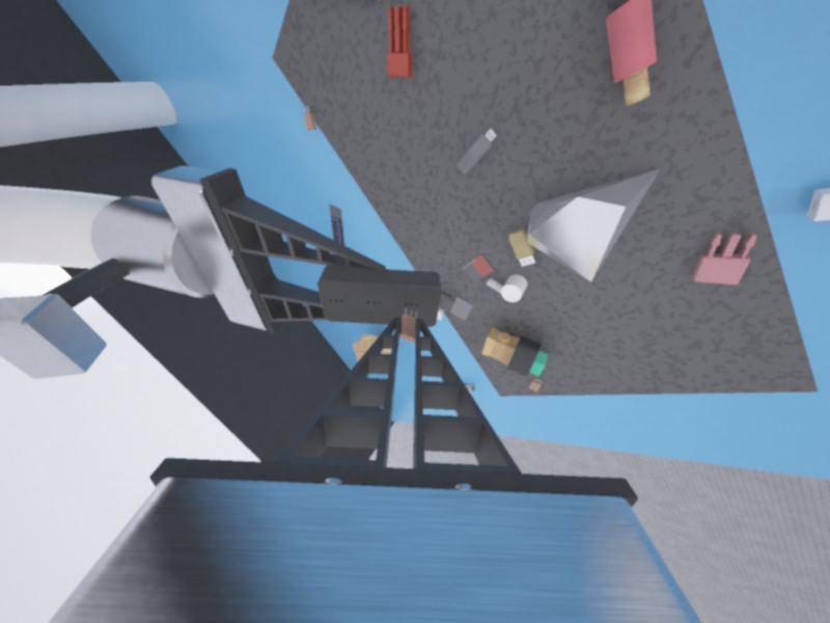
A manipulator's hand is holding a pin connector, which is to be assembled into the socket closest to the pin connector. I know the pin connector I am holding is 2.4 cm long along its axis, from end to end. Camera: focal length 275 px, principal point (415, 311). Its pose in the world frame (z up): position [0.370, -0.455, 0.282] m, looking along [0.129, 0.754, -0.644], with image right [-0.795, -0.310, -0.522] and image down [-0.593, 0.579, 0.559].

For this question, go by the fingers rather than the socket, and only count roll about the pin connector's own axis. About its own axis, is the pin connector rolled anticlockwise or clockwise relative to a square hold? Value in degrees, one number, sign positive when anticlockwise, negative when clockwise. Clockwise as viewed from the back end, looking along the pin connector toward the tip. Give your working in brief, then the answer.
Across its tip, its midline runs from (405, 308) to (417, 312)
Square in the fingers, that would run from (405, 309) to (417, 310)
So it's rolled about 21° clockwise
Answer: -21
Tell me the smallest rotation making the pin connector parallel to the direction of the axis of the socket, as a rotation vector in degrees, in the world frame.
[0, -2, 0]
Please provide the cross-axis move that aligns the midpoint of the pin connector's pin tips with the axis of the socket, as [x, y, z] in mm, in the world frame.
[0.7, -1.7, 0.1]
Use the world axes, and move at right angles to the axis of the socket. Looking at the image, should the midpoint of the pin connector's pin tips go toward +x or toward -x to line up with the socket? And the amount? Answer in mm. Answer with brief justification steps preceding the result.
Move to the right ≈ -0.2 mm, along [-0.82, -0.27, -0.51]
Move further from the camera ≈ -1.9 mm, along [-0.31, 0.95, -0.02]
x: -0.2 × -0.82 + -1.9 × -0.31 = 0.8 mm
Answer: 0.8 mm +x
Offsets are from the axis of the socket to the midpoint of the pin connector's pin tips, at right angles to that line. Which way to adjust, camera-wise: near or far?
Near.
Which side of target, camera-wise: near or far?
Far.
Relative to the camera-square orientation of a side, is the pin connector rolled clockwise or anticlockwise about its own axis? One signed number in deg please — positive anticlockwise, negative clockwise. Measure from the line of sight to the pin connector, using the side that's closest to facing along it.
-20
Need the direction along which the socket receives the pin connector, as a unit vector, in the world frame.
[0.49, 0.14, -0.86]
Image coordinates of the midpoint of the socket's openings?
(411, 305)
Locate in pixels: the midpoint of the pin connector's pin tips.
(411, 310)
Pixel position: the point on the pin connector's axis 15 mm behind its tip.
(409, 327)
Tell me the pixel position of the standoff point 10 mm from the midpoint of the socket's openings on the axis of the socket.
(410, 315)
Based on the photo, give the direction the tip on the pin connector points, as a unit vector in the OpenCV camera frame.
[0.05, -0.68, 0.73]
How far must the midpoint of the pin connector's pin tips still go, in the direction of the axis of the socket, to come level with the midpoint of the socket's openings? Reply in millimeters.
3.1 mm
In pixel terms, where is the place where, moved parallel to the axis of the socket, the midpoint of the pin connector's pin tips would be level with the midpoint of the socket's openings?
(411, 307)
